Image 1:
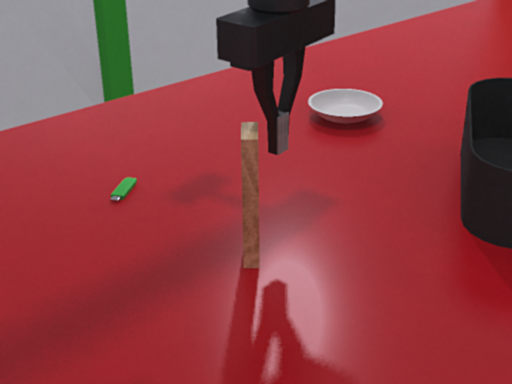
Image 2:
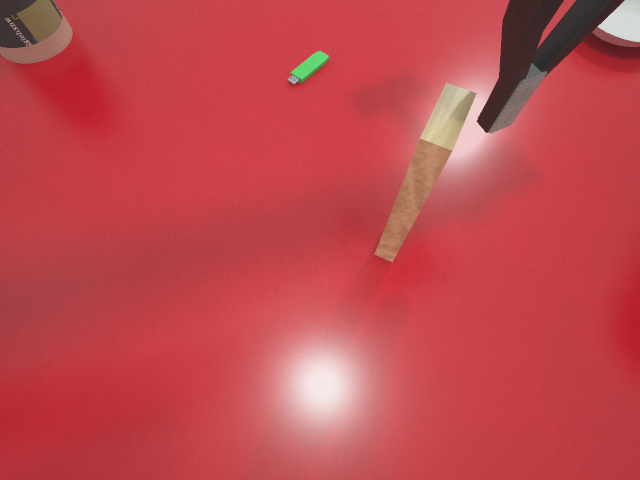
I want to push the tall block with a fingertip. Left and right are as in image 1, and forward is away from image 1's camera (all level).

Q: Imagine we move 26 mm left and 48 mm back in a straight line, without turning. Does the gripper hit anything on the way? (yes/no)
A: yes
